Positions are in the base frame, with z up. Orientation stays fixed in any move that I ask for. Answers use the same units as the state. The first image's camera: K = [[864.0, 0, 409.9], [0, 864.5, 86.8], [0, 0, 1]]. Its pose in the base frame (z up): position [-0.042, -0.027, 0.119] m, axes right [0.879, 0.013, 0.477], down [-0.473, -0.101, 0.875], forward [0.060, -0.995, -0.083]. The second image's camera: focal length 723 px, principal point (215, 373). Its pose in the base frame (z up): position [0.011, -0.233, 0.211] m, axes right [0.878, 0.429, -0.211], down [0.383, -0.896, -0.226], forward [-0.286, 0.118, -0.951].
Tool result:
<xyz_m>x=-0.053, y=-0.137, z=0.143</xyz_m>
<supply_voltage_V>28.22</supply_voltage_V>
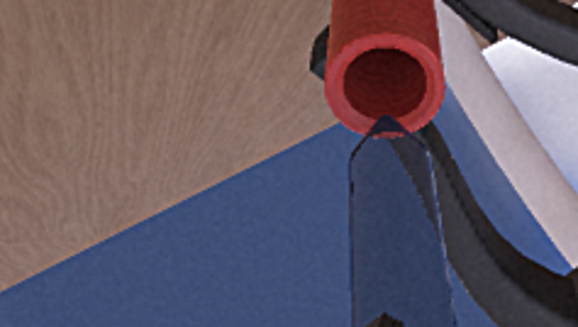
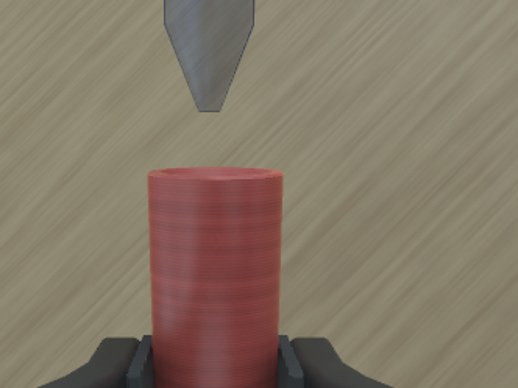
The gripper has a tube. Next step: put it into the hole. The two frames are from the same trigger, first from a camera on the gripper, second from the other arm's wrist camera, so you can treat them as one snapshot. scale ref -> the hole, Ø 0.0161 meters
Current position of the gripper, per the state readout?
x=-0.053, y=-0.137, z=0.143
